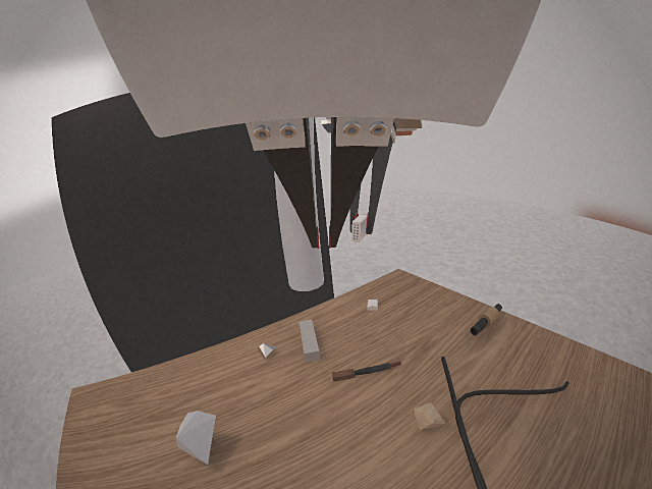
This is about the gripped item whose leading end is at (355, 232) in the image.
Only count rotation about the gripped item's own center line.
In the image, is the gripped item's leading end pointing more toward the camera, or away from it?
Toward
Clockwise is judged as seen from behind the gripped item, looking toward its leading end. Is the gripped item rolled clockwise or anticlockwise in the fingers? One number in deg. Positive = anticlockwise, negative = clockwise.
6
